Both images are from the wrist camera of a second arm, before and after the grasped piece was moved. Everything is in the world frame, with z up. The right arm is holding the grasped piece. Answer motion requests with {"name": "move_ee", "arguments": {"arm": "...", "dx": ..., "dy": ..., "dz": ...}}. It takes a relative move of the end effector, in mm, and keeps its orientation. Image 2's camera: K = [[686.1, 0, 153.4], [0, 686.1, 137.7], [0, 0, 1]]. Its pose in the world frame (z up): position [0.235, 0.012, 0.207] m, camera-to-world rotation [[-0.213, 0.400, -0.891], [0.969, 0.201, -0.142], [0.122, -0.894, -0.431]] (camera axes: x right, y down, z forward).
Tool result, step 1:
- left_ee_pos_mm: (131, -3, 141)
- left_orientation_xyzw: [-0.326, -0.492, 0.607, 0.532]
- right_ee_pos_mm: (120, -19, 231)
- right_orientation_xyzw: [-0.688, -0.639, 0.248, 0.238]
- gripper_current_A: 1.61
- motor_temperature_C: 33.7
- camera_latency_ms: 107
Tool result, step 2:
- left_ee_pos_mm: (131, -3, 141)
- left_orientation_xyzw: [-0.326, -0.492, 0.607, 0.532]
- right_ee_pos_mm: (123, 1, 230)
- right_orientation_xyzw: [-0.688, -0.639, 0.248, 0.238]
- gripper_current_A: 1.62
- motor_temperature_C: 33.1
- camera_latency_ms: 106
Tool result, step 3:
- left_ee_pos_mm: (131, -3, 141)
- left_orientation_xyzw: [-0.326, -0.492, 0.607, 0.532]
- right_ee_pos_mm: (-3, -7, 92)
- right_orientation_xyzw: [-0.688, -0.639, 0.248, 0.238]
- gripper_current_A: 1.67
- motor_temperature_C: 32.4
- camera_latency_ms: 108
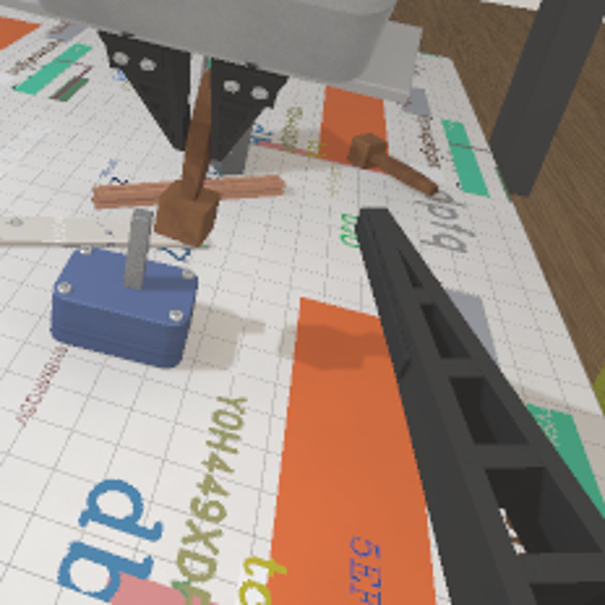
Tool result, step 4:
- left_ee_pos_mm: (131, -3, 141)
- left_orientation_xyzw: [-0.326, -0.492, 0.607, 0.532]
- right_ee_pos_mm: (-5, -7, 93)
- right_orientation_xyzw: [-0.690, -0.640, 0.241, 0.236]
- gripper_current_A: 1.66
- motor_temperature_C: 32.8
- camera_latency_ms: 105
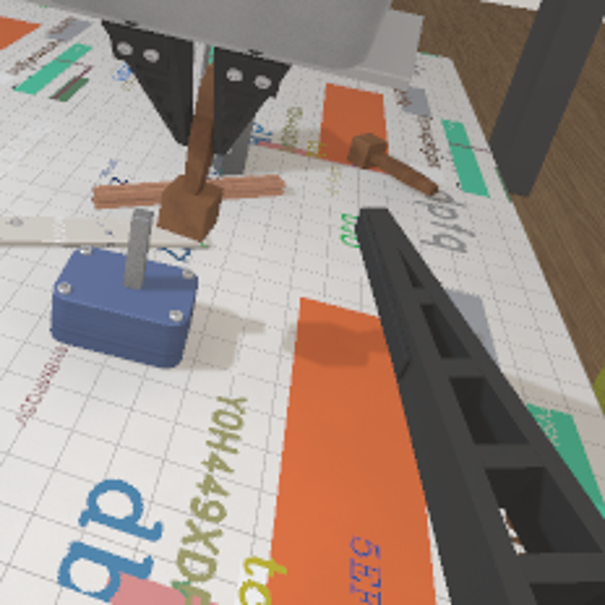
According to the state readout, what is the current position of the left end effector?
(131, -3, 141)
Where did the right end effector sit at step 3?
(-3, -7, 92)
